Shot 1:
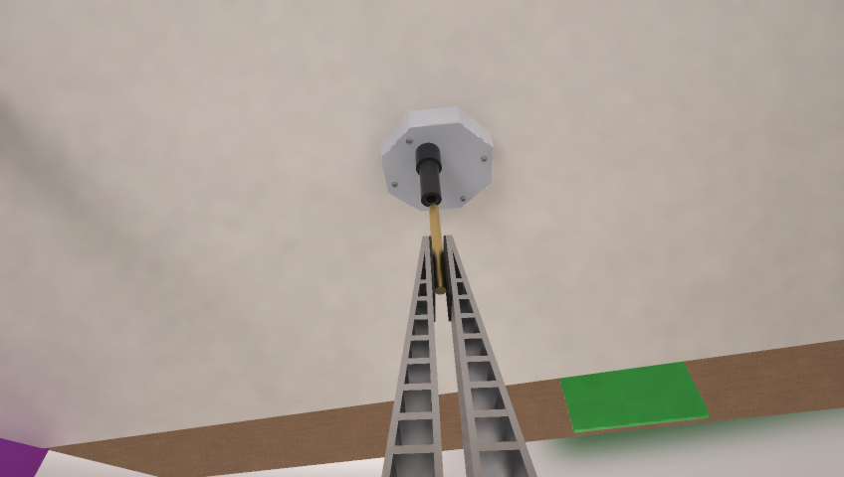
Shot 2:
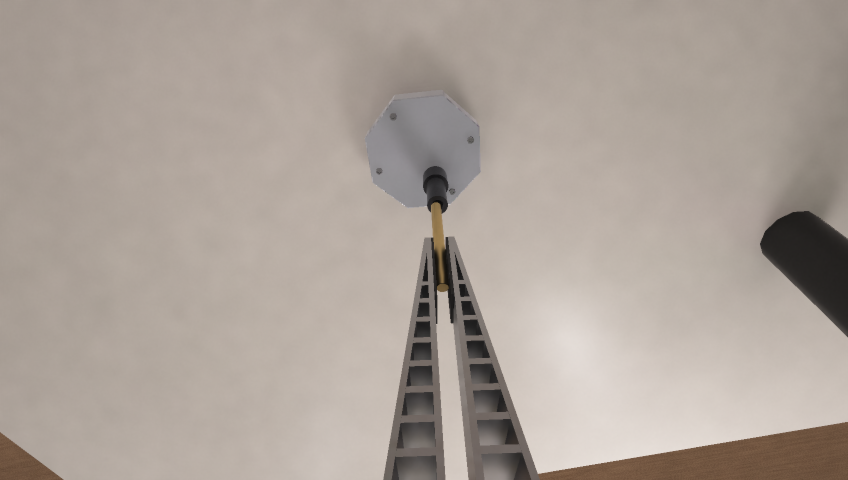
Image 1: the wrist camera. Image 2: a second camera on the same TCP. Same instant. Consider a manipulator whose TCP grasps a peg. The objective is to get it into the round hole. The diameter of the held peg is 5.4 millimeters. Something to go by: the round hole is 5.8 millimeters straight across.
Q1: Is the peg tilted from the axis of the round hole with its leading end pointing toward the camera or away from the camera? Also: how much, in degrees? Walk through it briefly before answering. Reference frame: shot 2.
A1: If it were straight, the peg would be seen about 25° from end-on
It's seen about 34° from end-on
Its tail end leans 34 - 25 = 9° away from the camera, so its leading end points toward the camera
=> toward, 9°
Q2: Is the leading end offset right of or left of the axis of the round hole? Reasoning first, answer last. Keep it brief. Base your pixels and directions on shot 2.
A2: Leading end at (435, 206), round hole at (437, 205)
Gap along the axis ≈ 4.7 mm
Pushed straight in, it lands at (435, 202)
Its miss has a component of 1.8 px left
Scale that way ≈ 1.84 px/mm
Offset = 1.8 / 1.84 = 1.0 mm
=> left
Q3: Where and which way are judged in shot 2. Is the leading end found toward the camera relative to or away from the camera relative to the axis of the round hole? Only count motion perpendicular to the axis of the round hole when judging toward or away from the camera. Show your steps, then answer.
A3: Shot 2: leading end at (435, 206), round hole at (437, 205)
Shot 1: leading end at (433, 208), round hole at (431, 199)
Let g be the gap along the axis, d the offset away from shot 2's camera, and s the offset to the right in shot 2
s ≈ -1.0 mm
In shot 2 it looks 0.4 mm out along the axis: 0.42 g + 0.91 d = 0.4
In shot 1 it looks 4.5 mm out along the axis: 0.68 g - 0.73 d + 0.01 s = 4.5
Solving: g = 4.8 mm, d = -1.8 mm
=> toward
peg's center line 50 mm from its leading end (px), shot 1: (439, 273)
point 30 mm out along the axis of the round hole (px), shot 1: (434, 241)
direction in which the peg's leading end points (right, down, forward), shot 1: [-0.02, -0.64, 0.77]
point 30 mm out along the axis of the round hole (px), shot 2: (440, 231)
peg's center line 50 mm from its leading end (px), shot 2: (441, 271)
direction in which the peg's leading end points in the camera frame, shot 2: [-0.02, -0.63, 0.78]
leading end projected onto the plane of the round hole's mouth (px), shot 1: (433, 201)
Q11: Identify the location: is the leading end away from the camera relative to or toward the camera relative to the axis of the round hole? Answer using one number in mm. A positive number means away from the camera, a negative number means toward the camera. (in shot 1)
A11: 1.7
